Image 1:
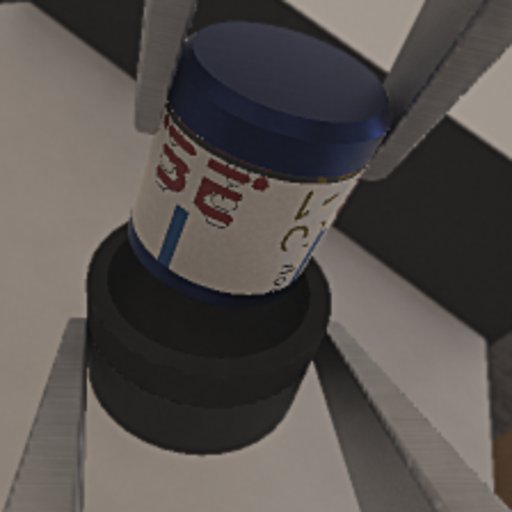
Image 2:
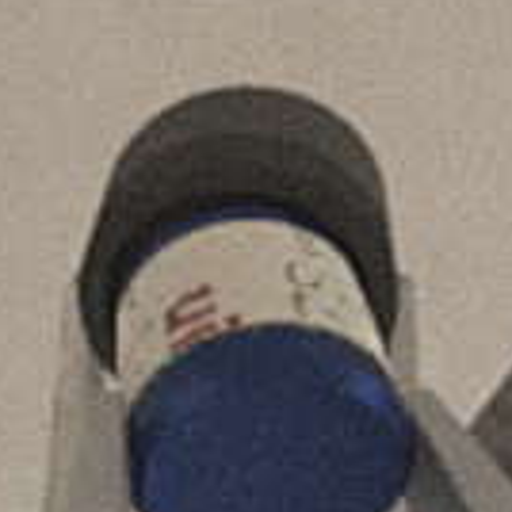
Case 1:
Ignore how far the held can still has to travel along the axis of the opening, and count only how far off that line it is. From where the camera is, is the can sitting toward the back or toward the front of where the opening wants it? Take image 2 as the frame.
front
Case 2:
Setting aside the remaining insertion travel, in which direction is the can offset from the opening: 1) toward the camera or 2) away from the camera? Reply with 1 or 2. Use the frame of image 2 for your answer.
1
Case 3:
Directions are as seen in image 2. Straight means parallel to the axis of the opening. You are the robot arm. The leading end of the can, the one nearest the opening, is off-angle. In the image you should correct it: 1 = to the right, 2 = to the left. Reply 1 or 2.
1
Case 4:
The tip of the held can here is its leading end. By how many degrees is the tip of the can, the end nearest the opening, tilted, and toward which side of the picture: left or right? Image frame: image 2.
10° to the left
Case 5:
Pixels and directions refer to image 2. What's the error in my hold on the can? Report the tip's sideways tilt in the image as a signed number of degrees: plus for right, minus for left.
-10°
